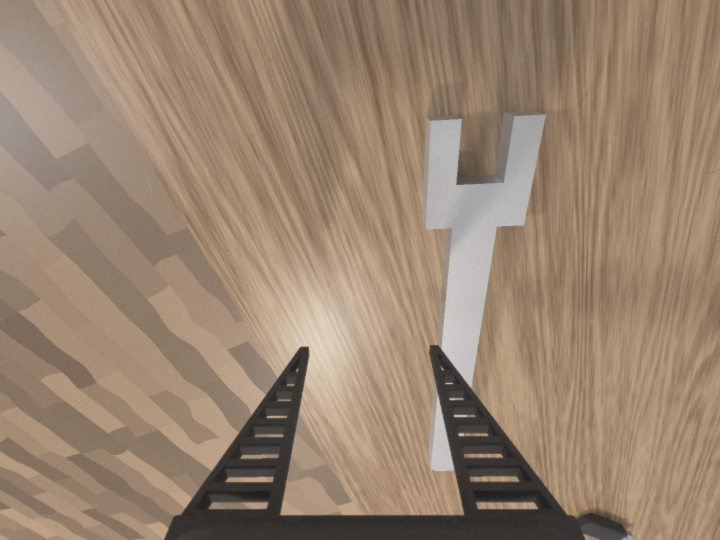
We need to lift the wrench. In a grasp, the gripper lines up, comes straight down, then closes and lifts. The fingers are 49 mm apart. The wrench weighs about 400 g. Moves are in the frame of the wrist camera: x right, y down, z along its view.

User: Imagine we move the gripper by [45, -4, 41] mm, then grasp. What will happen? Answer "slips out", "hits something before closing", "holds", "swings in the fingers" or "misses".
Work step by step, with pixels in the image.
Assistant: Open fingertips: [406, 324] and [499, 323]
Their height above the table: 3 mm
Way in: clear.
The fingers overlap it by 8 mm from their tips.
Width at the pads: 18 mm
Once gripped, the pads press on it head-on.
Weight: about 400 g
Center of mass: [458, 326], 0 mm horizontally from the middle of where it's gripped
The pads can hold that.
Answer: holds

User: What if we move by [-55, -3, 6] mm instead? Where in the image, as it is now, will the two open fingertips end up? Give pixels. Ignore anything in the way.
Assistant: [182, 339] and [296, 338]

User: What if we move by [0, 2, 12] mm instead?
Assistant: [313, 348] and [424, 347]

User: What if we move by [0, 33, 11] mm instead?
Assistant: [312, 419] and [424, 418]

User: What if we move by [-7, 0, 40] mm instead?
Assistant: [307, 332] and [400, 331]
